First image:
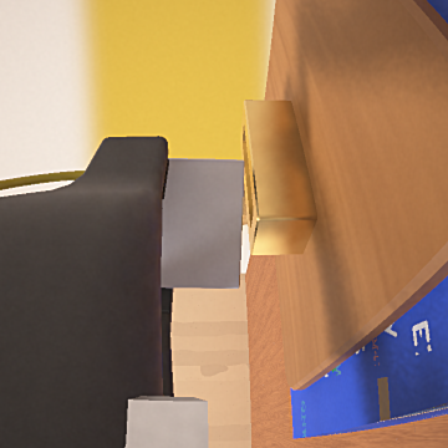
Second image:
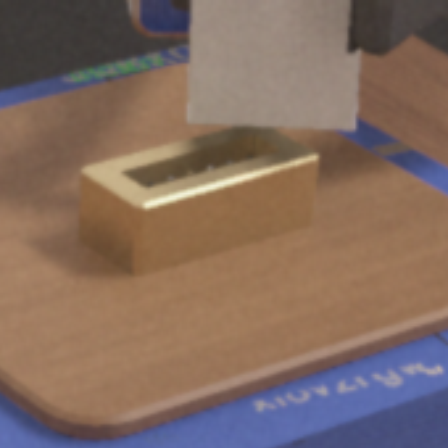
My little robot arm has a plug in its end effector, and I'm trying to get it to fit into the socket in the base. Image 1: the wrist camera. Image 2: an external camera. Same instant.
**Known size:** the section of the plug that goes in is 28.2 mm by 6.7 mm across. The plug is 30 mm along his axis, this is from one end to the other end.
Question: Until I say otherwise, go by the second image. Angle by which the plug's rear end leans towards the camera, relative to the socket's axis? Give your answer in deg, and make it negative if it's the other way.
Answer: -2.3

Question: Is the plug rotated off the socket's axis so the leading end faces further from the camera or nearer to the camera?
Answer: nearer

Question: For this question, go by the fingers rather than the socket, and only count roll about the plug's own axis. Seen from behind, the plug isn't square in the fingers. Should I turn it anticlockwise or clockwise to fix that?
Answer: clockwise

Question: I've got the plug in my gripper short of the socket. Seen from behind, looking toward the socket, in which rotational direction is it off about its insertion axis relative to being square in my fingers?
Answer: Counter-clockwise

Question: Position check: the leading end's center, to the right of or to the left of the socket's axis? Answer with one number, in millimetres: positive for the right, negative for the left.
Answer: 11.1

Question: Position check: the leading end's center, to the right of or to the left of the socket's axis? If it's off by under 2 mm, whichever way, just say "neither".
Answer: right

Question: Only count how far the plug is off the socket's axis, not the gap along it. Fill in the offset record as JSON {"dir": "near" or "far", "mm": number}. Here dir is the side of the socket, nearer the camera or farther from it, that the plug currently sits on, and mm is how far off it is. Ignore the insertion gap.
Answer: {"dir": "far", "mm": 11.8}

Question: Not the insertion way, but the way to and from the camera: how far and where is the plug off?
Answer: 11.8 mm too far from the camera

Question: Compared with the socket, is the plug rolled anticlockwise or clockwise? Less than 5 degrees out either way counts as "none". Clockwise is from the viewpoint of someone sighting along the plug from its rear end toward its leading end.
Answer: clockwise

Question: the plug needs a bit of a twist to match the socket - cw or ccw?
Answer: ccw
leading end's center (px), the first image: (240, 223)
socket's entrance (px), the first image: (247, 173)
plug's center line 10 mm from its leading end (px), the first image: (195, 223)
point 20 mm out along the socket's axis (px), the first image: (167, 174)
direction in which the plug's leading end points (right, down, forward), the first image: [1.00, 0.02, 0.02]
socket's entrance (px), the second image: (201, 161)
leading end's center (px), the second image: (271, 120)
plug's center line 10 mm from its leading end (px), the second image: (274, 63)
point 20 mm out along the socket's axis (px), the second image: (210, 46)
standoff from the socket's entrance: 2.8 mm
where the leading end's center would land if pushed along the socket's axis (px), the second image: (270, 136)
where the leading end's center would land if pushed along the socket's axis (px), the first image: (253, 223)

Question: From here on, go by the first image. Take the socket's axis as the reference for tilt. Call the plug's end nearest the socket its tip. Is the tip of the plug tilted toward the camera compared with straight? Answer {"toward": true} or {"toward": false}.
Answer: {"toward": false}

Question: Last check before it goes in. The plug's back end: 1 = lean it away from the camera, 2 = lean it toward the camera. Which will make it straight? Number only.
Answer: 1

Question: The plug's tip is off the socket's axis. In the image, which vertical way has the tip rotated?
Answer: Down

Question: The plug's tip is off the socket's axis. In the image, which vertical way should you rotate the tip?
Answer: Up
